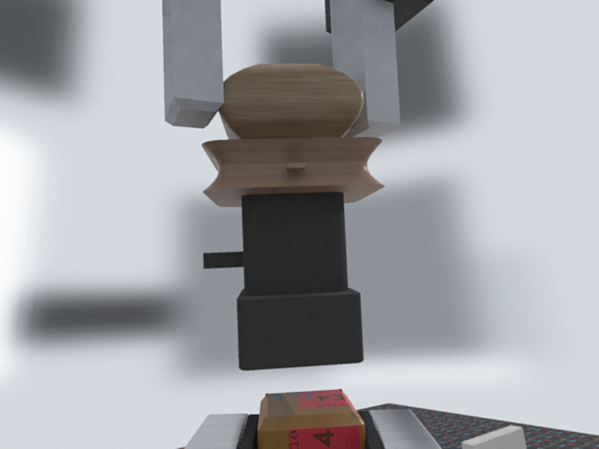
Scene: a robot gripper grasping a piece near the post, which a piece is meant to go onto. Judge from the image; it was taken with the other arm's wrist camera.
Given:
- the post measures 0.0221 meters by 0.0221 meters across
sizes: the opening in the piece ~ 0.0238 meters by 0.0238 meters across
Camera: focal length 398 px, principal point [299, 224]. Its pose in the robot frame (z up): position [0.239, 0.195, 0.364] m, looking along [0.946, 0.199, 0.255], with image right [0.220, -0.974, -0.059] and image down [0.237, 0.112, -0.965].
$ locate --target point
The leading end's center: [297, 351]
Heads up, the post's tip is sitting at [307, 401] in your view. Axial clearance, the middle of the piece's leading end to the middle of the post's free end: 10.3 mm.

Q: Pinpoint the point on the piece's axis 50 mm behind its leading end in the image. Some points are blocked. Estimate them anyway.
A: [289, 154]

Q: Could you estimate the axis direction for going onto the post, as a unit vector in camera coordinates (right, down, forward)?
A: [0.04, 0.99, -0.14]

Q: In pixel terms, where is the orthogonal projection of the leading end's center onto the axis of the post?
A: [305, 355]

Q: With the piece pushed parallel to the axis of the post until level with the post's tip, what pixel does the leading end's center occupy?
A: [299, 394]

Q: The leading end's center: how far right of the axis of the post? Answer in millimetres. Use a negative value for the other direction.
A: -2

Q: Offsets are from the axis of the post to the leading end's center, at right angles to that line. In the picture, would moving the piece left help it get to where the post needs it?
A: No

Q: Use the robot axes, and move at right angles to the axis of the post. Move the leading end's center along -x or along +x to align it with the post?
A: -x

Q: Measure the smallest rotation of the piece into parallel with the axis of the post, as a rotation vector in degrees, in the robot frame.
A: [-1, 5, 0]

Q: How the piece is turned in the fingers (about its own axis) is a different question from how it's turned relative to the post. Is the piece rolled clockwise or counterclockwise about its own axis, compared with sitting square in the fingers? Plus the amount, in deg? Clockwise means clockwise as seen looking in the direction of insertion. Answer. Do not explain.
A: Clockwise, 20°

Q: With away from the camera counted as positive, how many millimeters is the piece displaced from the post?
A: 6 mm

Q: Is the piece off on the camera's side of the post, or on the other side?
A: the other side

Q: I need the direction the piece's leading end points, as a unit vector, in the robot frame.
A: [0.19, 0.06, -0.98]

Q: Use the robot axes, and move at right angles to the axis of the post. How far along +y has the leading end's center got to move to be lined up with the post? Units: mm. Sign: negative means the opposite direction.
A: -3

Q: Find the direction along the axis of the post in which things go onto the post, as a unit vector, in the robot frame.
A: [0.11, 0.04, -0.99]

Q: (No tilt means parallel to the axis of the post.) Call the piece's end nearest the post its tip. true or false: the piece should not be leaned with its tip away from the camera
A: true

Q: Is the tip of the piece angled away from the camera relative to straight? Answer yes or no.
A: yes
